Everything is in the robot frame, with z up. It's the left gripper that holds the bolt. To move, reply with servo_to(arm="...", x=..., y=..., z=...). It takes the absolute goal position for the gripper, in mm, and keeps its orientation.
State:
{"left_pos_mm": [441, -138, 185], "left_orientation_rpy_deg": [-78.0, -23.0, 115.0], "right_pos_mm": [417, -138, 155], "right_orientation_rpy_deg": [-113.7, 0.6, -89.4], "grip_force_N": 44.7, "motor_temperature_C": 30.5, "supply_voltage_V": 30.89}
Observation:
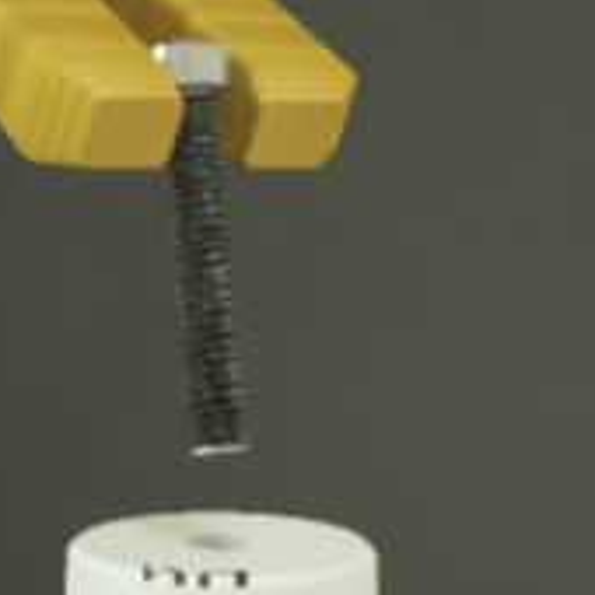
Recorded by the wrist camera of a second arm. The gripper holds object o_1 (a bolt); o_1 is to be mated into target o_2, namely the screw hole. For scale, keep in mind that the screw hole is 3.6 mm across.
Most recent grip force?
44.7 N
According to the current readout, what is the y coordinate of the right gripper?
-138
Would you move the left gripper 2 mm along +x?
servo_to(arm="left", x=443, y=-138, z=185)
